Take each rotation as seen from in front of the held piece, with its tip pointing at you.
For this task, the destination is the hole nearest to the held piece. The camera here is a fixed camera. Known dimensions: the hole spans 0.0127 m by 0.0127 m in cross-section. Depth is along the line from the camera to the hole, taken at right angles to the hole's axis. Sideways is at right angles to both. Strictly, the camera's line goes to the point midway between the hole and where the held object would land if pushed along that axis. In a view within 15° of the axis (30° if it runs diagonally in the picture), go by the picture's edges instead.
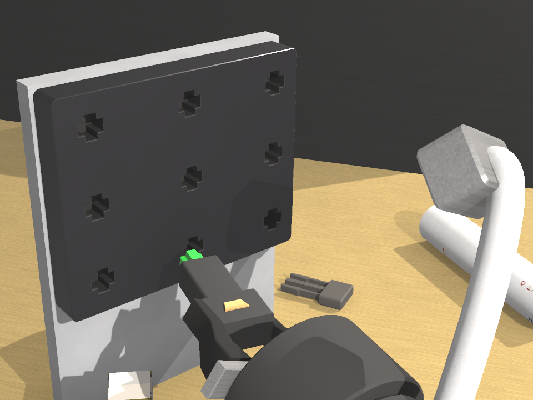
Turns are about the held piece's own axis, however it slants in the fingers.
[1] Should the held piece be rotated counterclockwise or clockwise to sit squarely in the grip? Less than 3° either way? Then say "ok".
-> counterclockwise

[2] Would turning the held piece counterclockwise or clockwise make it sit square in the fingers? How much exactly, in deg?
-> 26° counterclockwise
